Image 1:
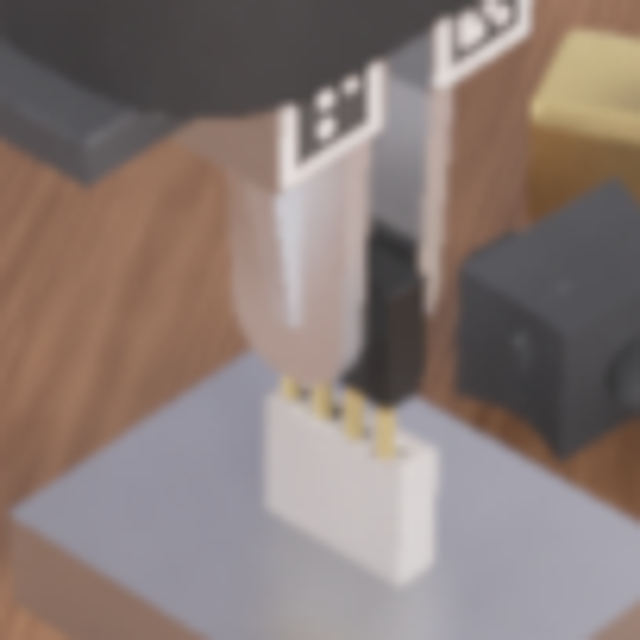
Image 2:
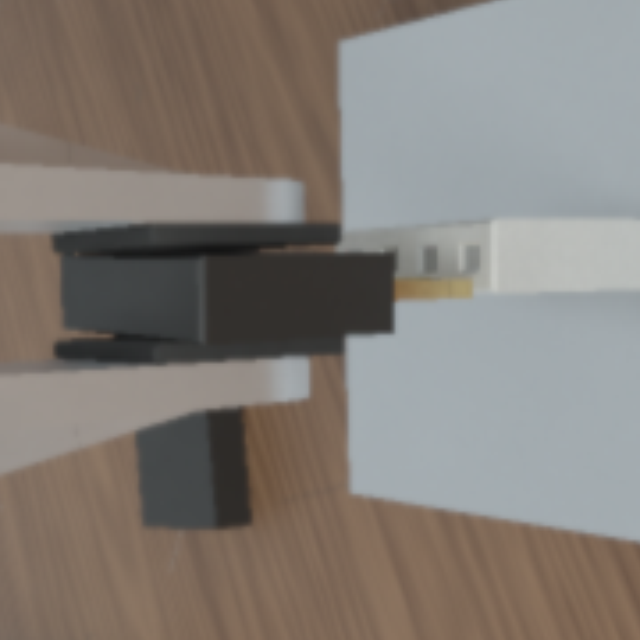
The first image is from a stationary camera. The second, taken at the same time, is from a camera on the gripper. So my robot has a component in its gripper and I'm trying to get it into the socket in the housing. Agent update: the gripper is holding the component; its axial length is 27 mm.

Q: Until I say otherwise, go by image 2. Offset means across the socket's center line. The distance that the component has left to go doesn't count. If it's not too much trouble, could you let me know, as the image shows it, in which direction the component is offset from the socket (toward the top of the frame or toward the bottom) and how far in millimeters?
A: Toward the bottom of the frame, 2.1 mm

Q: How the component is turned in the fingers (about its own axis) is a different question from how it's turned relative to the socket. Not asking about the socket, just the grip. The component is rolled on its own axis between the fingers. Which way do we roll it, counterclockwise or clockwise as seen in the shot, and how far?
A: Counterclockwise, 2.5°

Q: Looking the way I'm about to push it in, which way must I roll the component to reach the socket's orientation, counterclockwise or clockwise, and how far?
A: Counterclockwise, 2.5°.

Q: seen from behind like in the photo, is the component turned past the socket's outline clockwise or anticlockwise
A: clockwise
